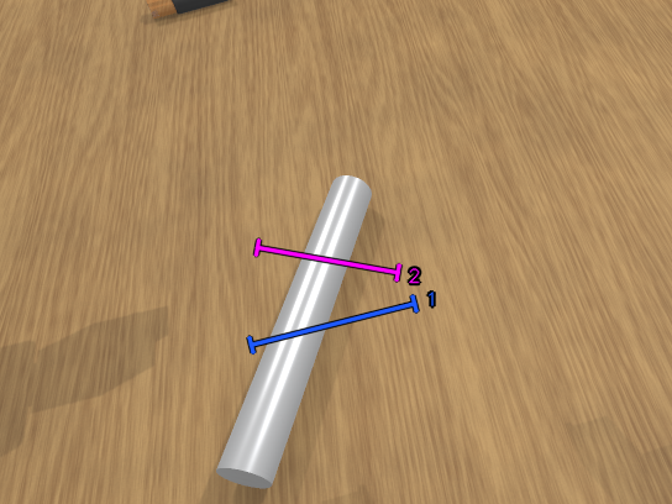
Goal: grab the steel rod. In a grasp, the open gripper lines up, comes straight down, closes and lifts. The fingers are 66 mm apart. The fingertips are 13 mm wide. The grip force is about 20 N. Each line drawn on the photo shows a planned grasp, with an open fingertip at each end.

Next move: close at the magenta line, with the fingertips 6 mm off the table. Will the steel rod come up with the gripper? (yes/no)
yes
